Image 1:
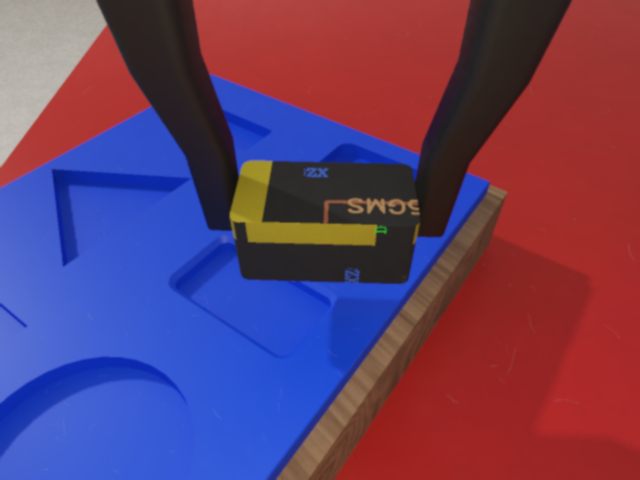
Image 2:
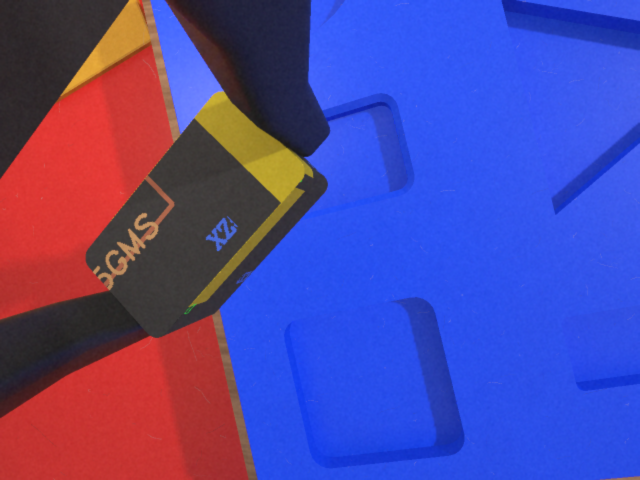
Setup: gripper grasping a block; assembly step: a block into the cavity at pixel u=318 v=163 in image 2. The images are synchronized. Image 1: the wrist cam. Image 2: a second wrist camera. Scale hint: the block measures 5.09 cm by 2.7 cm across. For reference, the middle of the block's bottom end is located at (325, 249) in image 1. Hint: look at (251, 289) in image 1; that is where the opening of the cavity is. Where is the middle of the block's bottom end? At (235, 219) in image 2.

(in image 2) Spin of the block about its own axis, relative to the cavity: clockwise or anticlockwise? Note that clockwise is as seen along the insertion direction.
Anticlockwise

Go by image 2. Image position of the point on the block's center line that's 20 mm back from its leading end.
(197, 217)

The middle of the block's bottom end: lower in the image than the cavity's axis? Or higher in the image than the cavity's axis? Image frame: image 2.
Lower

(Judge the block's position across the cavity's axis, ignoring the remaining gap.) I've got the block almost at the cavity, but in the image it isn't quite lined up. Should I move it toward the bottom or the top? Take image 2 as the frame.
top

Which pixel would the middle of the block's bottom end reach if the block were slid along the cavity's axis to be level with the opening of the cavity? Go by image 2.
(264, 220)

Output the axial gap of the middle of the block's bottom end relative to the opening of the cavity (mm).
23.0 mm

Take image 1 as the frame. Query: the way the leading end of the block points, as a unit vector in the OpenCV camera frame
[0.00, 0.70, 0.72]

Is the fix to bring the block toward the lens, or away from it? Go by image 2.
Toward the lens, 12.6 mm.

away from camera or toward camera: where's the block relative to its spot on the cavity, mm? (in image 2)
away from camera, 12.6 mm

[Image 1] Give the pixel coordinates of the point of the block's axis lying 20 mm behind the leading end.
(325, 201)

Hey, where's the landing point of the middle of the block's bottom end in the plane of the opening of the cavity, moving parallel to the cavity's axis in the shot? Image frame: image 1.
(324, 294)

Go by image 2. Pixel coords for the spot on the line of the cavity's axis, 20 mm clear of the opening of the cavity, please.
(302, 152)

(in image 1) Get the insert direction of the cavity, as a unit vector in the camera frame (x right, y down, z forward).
[0.00, 0.70, 0.71]

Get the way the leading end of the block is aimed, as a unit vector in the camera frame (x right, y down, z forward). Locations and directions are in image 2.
[0.21, -0.01, 0.98]
